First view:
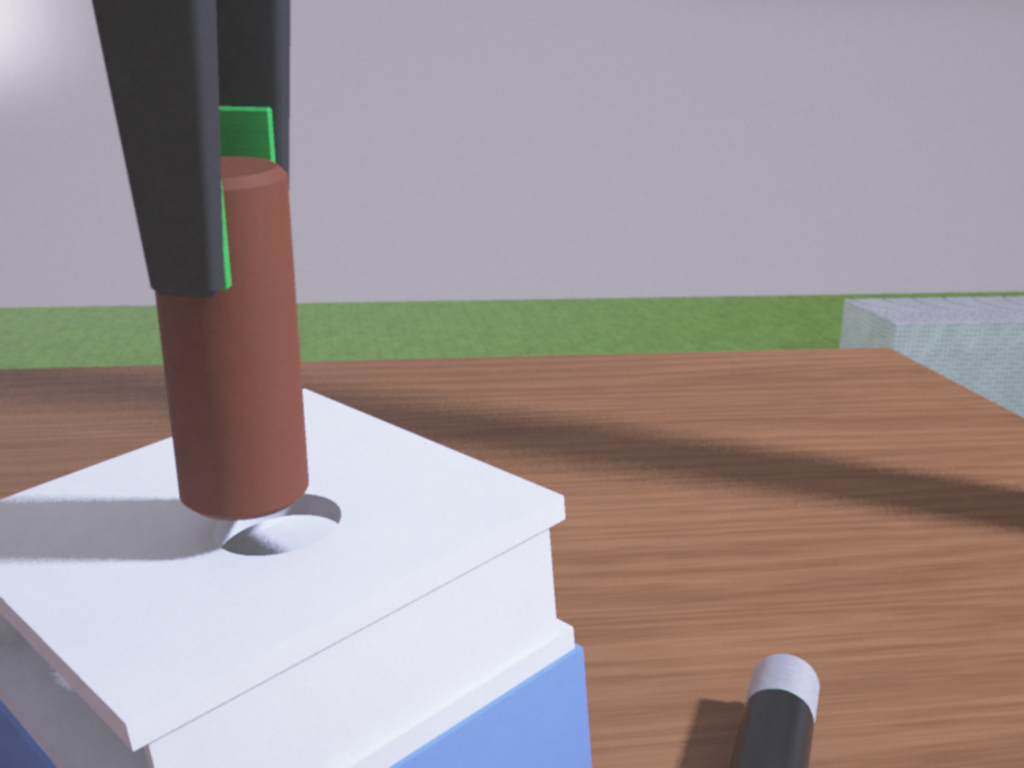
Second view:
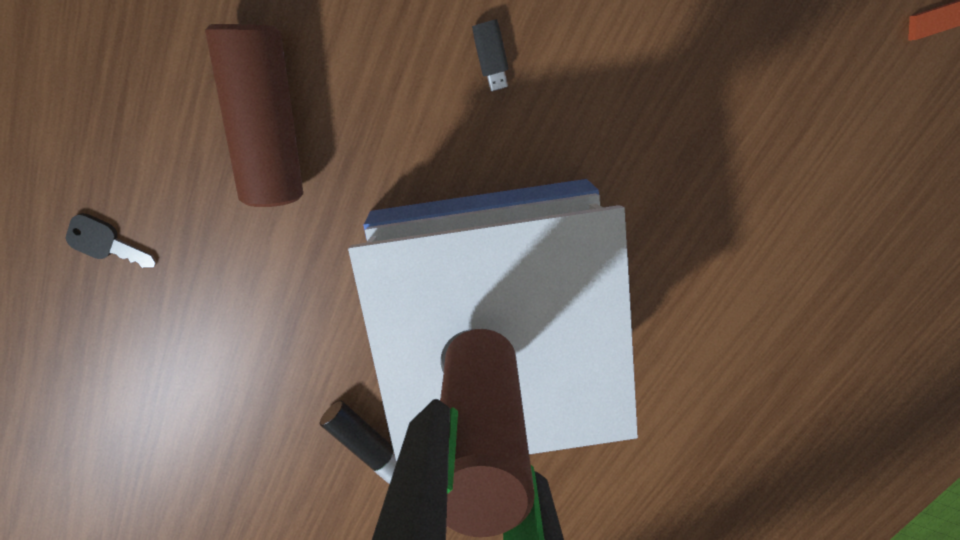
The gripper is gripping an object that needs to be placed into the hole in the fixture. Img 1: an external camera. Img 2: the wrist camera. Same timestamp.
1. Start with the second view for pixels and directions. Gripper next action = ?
Tilt the object's tail end 3° to the right and 4° toward the viewer, pivoting on its tip. Shift the object 2.6 mm to the left and 5.3 mm away from the viewer. Then push it straight in.
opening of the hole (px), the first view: (278, 523)
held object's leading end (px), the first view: (245, 494)
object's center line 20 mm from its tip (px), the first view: (237, 413)
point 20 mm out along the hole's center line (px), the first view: (263, 444)
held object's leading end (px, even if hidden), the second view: (480, 357)
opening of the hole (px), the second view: (474, 360)
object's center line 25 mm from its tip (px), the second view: (480, 394)
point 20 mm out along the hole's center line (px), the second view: (476, 384)
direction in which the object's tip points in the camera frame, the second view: [0.00, -0.35, 0.94]
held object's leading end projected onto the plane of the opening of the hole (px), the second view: (479, 348)
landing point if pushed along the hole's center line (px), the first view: (251, 527)
